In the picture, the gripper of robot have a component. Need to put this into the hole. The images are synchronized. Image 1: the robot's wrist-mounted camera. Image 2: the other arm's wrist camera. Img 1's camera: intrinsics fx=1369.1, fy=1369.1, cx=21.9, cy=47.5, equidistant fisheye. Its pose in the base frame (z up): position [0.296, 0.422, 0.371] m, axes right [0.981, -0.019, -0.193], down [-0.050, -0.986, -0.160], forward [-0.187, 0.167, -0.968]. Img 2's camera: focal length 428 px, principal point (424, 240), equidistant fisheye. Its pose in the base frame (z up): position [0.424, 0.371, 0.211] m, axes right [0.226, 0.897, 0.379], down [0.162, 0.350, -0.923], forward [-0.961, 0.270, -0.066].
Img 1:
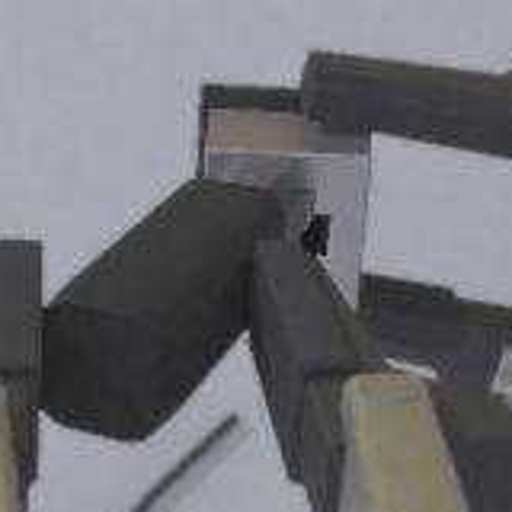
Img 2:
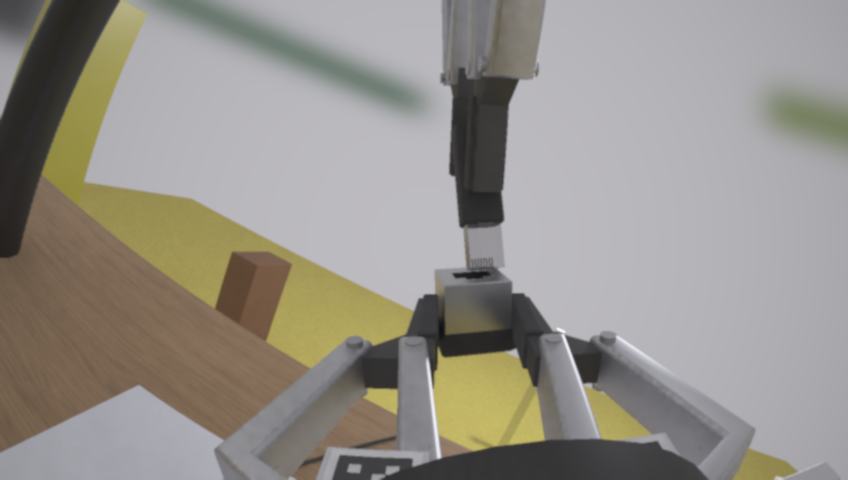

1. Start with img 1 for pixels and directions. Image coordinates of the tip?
(270, 195)
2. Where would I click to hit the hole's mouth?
(283, 232)
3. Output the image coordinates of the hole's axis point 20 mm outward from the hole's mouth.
(285, 302)
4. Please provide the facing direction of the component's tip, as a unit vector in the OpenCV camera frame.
[0.47, -0.24, 0.85]
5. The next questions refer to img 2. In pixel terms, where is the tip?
(485, 268)
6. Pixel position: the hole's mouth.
(471, 274)
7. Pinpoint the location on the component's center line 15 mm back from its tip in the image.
(481, 224)
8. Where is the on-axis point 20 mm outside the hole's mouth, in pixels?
(470, 213)
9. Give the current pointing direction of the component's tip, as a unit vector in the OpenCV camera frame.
[0.07, 0.99, -0.15]
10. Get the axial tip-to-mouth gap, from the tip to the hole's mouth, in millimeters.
1.1
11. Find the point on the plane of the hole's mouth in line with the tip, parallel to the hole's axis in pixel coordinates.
(485, 272)
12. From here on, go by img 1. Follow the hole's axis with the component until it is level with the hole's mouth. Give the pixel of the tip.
(270, 192)
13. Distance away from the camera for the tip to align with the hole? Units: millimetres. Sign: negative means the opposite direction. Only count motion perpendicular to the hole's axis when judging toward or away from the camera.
5.5
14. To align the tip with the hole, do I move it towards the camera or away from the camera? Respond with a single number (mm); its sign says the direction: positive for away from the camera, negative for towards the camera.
5.5
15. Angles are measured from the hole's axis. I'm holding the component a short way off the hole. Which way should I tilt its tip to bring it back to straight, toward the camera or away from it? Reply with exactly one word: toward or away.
toward
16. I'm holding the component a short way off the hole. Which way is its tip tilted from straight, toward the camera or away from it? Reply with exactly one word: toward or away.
away
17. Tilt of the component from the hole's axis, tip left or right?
right
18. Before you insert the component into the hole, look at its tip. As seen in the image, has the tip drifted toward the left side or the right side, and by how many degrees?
The right side, 19 degrees
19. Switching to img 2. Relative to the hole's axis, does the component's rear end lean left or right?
left
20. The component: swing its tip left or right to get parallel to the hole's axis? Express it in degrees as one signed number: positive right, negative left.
-5
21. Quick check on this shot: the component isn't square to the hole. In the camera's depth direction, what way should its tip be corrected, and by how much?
Away from the camera, 18°
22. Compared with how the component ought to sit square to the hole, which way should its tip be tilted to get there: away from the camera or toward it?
Away from the camera
